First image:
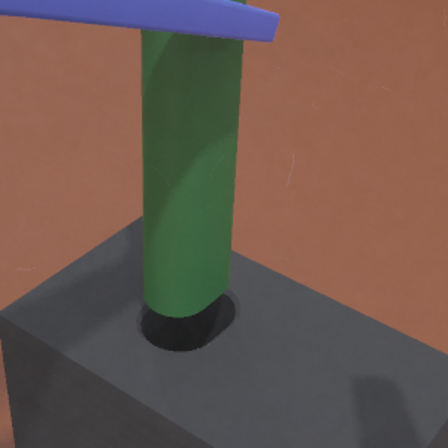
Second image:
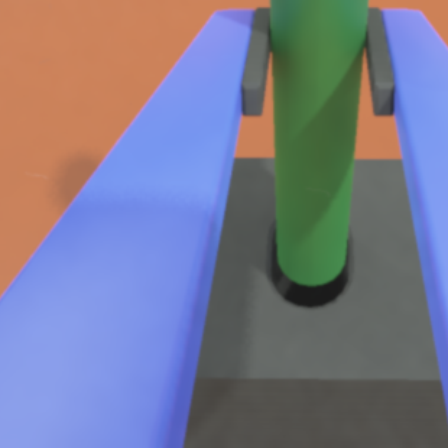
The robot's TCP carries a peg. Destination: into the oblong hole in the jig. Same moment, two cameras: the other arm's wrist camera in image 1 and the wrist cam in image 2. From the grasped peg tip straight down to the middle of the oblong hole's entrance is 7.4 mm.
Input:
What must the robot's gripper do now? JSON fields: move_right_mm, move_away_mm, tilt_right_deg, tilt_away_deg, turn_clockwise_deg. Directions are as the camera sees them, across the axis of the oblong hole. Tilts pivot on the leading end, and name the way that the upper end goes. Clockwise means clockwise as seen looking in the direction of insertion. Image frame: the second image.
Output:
{"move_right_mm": -0.2, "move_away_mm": 1.1, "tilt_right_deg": 0, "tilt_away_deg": 0, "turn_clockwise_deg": 0}
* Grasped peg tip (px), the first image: [187, 287]
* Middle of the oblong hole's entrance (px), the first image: [189, 313]
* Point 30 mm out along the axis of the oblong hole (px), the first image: [192, 182]
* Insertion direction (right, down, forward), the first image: [-0.04, 0.80, 0.60]
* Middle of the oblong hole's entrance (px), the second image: [310, 253]
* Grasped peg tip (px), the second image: [311, 238]
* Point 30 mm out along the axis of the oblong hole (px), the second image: [312, 162]
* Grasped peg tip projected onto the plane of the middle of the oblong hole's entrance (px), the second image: [311, 259]
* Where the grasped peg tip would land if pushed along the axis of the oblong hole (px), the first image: [186, 317]
